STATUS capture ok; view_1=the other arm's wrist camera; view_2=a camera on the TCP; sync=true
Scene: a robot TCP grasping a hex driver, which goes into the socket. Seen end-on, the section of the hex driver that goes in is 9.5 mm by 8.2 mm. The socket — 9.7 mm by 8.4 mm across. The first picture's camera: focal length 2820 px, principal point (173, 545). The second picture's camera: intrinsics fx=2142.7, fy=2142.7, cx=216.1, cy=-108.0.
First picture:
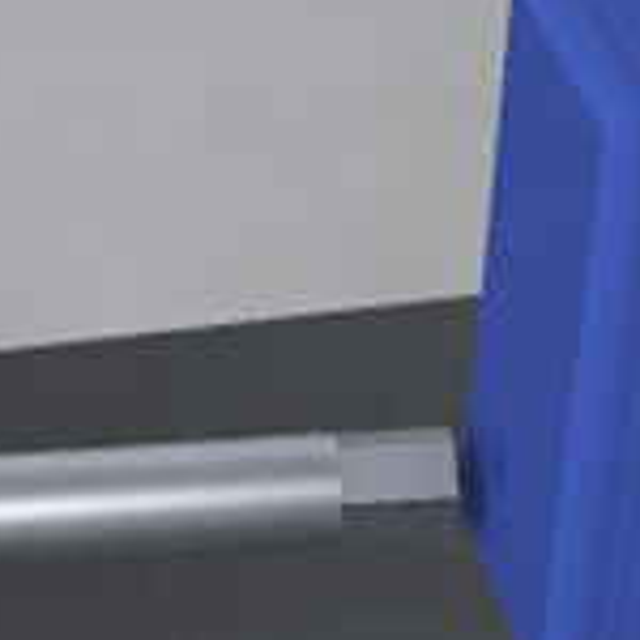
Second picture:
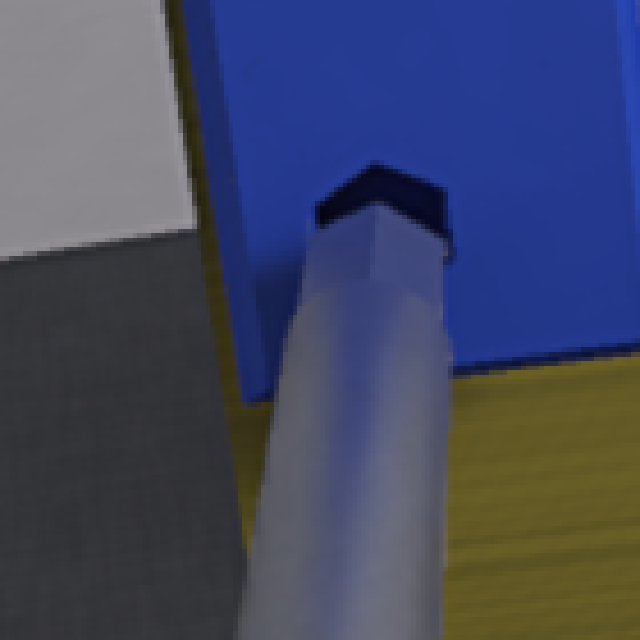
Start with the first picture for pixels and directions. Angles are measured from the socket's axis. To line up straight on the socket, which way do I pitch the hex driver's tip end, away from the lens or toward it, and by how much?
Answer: Away from the lens, 9°

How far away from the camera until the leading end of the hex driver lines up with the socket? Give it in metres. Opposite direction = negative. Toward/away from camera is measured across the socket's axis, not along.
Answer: -0.0012

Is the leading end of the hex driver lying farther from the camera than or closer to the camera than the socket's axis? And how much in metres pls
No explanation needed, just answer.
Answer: 0.0012 m farther

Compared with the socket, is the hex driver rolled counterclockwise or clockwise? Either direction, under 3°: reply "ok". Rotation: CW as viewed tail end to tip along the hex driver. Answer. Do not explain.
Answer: Clockwise

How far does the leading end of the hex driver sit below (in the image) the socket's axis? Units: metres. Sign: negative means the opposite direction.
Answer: 0.0003
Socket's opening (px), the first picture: (495, 474)
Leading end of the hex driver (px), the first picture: (459, 481)
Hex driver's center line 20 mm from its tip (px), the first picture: (216, 497)
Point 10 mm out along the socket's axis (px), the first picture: (376, 484)
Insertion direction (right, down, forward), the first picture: [0.99, -0.09, 0.15]
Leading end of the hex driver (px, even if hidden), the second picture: (377, 267)
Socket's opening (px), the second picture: (384, 233)
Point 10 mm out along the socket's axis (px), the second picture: (397, 300)
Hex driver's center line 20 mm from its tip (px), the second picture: (358, 452)
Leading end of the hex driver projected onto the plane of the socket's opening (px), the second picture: (373, 249)
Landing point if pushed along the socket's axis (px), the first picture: (491, 478)
